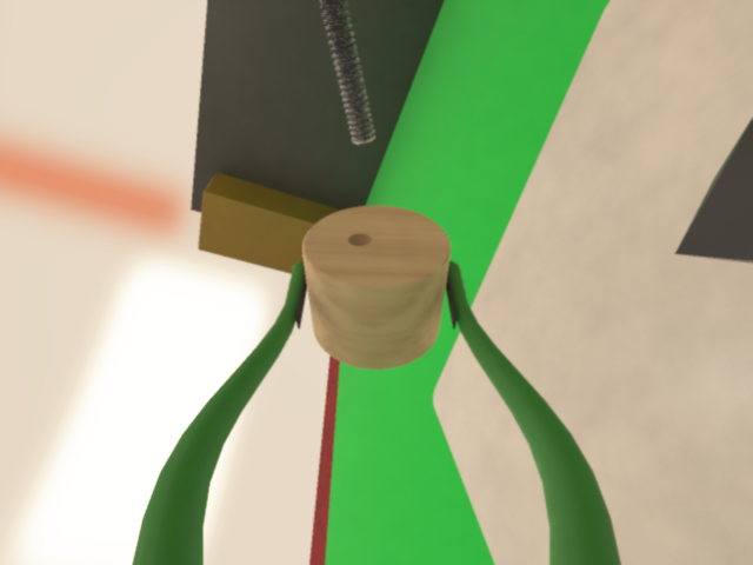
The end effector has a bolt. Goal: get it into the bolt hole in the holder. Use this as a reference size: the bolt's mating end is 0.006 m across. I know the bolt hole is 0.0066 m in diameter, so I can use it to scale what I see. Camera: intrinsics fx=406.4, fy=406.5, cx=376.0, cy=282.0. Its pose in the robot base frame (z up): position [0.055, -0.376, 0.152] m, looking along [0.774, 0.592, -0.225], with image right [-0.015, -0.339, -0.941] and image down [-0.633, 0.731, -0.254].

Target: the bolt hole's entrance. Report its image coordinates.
(359, 239)
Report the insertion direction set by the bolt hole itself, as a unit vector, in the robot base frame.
[0.00, 0.94, -0.34]
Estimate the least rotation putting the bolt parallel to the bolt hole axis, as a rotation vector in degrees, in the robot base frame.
[12, 0, -1]
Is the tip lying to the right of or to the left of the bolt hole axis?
Right
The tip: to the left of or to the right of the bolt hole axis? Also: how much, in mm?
Right, 1.7 mm
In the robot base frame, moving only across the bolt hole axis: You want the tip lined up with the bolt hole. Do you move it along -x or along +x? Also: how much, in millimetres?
-x, 0.2 mm
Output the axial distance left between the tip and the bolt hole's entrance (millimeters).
28.5 mm
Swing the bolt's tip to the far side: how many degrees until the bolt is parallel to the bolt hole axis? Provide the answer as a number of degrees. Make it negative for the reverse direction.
1.8
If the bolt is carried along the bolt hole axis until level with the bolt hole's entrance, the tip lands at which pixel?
(365, 239)
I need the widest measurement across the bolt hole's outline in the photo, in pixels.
23 px
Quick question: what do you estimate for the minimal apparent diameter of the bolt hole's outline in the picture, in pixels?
13 px
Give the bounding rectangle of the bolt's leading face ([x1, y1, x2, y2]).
[352, 135, 375, 144]
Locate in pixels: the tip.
(364, 139)
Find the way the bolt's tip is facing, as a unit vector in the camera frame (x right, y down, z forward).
[0.20, 0.77, 0.60]
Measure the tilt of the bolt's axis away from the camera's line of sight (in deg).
72.4 degrees
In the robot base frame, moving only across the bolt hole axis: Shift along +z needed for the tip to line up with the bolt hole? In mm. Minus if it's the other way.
1.6
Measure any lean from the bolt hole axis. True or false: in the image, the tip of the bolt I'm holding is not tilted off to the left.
True
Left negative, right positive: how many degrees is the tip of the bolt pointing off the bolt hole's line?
11.8°
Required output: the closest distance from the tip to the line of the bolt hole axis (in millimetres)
1.7 mm
